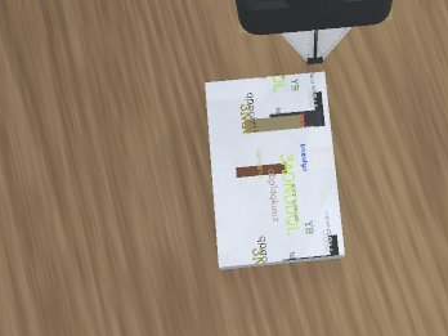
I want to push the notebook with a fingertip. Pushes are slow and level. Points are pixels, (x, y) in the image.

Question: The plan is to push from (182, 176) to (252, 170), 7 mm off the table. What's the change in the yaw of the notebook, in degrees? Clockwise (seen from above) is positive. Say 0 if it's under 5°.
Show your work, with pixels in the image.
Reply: In the image, it goes mostly right.
The center of mass is at (273, 168).
The push's line passes through the center of mass.
Pushing right, through the center of mass, slides it with almost no turn.
Answer: 0
